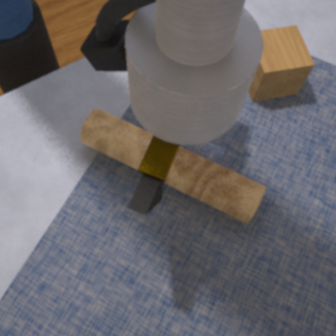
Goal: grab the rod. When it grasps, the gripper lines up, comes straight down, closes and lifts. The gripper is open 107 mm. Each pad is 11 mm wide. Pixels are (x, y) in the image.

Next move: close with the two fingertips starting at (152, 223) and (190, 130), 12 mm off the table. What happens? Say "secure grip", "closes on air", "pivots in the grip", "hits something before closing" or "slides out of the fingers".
secure grip
